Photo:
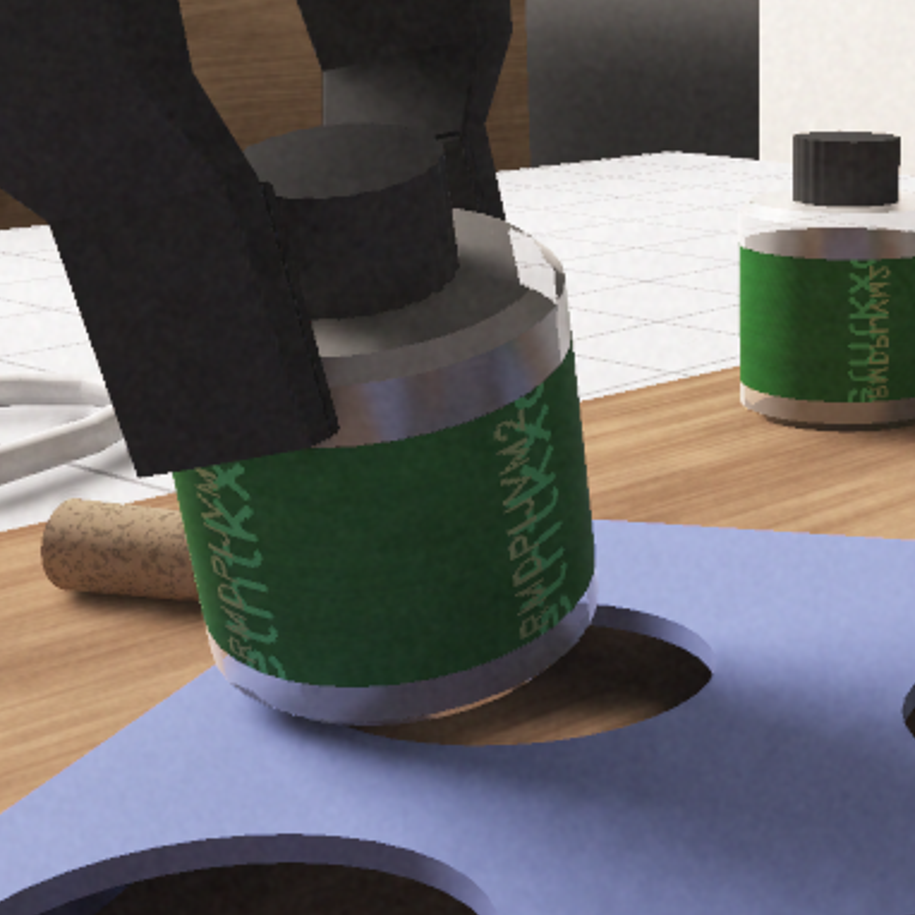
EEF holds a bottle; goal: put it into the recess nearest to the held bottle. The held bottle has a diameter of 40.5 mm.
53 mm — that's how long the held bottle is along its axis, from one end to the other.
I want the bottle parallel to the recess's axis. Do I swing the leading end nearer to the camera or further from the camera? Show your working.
If it were straight, the bottle would be seen about 71° from end-on
It's seen about 58° from end-on
Its tail end leans 71 - 58 = 13° nearer to the camera, so its leading end points further from the camera
Answer: Nearer
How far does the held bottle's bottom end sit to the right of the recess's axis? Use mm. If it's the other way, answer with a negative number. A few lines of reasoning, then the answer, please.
Leading end at (410, 623), recess at (511, 666)
Gap along the axis ≈ 5.5 mm
Pushed straight in, it lands at (412, 671)
Its miss has a component of 99.3 px to the left
Scale that way ≈ 9.45 px/mm
Offset = 99.3 / 9.45 = 10.5 mm
Answer: -10.5
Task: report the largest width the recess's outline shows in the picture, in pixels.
414
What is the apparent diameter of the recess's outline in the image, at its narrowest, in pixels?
143
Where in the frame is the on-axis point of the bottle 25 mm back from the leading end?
(377, 417)
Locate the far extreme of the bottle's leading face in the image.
(406, 538)
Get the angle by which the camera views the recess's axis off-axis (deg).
70
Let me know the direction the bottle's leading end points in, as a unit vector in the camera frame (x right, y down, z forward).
[0.01, 0.87, 0.48]
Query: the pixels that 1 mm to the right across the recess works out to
9.4
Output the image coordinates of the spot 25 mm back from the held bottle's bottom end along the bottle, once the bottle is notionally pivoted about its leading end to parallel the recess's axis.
(399, 396)
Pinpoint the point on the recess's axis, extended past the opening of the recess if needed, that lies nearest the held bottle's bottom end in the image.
(510, 618)
